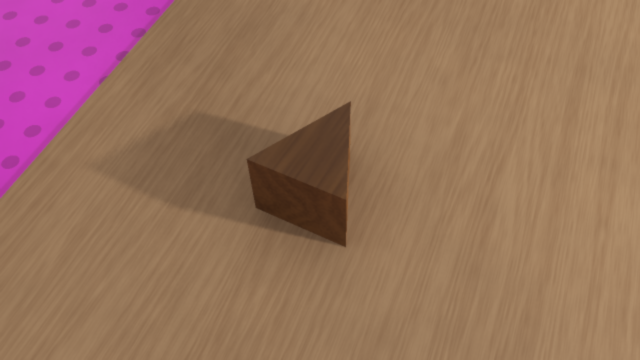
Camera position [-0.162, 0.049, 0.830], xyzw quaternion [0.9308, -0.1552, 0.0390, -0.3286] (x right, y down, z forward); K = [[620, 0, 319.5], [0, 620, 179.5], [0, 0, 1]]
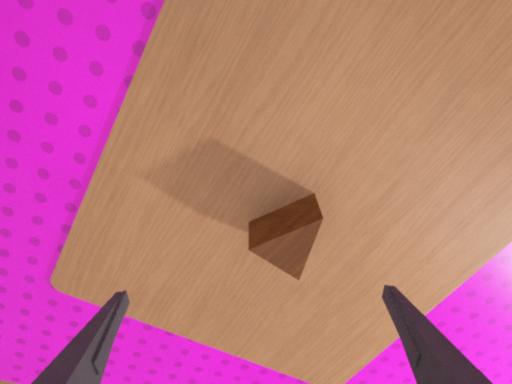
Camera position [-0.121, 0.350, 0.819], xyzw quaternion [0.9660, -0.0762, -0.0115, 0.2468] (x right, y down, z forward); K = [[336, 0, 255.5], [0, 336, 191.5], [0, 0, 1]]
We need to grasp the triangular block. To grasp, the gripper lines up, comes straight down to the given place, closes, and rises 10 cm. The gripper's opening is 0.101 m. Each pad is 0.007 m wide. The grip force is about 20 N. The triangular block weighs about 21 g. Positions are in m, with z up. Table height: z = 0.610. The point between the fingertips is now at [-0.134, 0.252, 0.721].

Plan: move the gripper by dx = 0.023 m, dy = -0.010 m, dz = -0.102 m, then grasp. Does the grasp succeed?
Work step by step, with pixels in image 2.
Open fingertips: [215, 188] and [364, 185]
Their height above the table: 0.009 m
Way in: clear.
Between the pads: nothing. They close 0.006 m to the side of it.
Answer: No
